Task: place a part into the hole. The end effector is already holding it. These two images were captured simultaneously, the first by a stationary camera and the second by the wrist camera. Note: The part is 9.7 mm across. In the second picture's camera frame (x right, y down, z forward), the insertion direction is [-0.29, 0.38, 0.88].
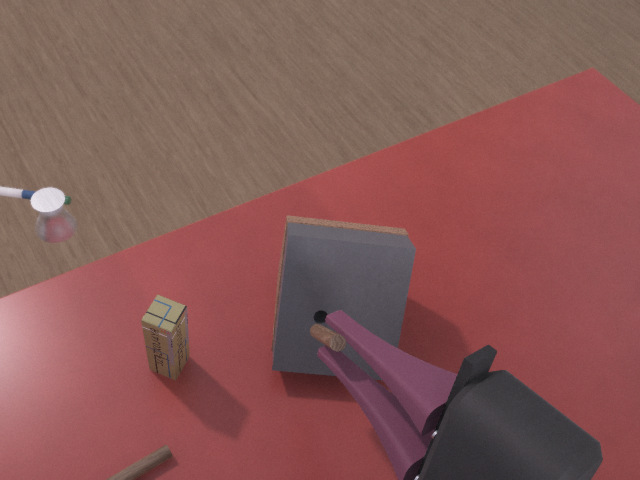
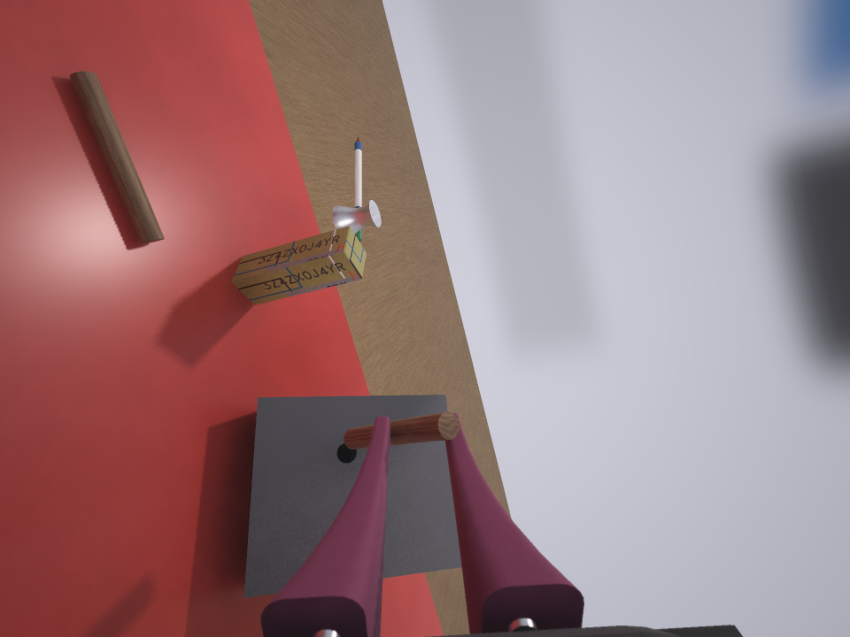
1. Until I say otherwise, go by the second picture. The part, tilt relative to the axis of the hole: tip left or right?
Left
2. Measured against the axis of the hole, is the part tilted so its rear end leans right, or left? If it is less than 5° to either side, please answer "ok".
Right
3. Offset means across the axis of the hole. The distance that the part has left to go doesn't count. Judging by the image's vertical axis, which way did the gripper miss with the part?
Up
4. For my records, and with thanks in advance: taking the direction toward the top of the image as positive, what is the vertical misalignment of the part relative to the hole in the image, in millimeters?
+4.1 mm
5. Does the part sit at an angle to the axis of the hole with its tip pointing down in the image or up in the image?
Up
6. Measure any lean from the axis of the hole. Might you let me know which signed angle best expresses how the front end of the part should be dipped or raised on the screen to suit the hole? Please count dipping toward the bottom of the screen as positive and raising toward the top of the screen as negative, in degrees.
+2°
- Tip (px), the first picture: [316, 331]
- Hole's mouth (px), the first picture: [320, 317]
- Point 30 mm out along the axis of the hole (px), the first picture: [323, 335]
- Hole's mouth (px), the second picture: [346, 452]
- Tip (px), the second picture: [352, 438]
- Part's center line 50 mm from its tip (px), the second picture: [413, 430]
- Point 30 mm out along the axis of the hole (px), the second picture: [355, 446]
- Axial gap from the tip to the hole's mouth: 24.2 mm
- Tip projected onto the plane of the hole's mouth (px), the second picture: [346, 444]
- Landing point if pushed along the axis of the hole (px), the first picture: [315, 316]
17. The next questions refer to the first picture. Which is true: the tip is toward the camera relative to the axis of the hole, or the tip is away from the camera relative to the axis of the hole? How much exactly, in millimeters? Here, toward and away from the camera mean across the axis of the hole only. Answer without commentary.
Toward, 0.9 mm
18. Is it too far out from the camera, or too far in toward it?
Too far in toward the camera, 0.9 mm.
